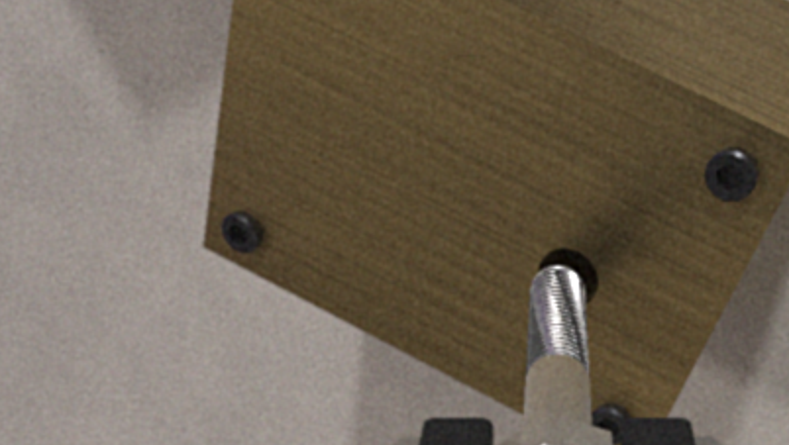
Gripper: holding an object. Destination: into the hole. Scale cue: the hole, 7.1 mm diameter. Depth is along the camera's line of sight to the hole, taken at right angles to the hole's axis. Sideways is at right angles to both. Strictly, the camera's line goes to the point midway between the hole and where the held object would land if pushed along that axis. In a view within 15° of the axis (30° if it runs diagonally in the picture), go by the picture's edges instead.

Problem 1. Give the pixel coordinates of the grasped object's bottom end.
(557, 290)
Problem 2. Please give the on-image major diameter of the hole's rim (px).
64
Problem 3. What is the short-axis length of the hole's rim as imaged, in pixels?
54
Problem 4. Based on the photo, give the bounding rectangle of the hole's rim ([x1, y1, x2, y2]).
[538, 248, 598, 307]
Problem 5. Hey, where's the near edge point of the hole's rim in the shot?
(586, 256)
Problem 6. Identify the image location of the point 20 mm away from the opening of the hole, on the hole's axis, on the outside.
(496, 363)
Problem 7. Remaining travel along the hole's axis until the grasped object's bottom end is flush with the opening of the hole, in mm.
3.4 mm
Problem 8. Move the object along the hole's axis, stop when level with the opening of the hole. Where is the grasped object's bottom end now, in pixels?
(568, 277)
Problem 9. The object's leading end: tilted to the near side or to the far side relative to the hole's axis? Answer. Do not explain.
far side
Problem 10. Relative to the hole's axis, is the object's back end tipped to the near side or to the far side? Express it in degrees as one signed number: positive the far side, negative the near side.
-14
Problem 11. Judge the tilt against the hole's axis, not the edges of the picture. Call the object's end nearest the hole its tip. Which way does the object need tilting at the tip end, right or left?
Right
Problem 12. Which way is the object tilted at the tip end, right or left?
Left
